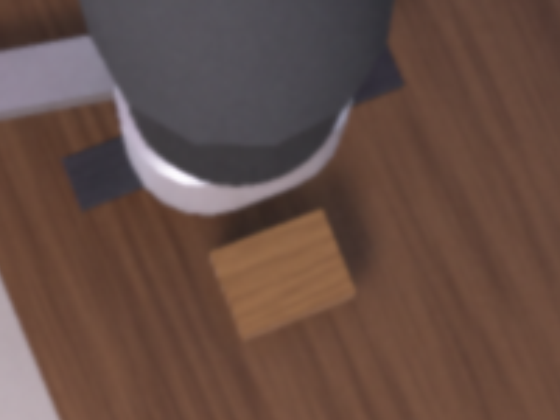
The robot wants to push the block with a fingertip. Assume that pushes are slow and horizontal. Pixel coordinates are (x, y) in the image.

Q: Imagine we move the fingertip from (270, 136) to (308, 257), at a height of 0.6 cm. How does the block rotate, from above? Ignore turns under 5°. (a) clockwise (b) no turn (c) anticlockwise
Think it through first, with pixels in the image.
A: In the image, it goes mostly down.
The center of mass is at (282, 275).
The push's line passes right of the center of mass.
Pushing down, right of the center of mass, turns it clockwise.
Answer: a
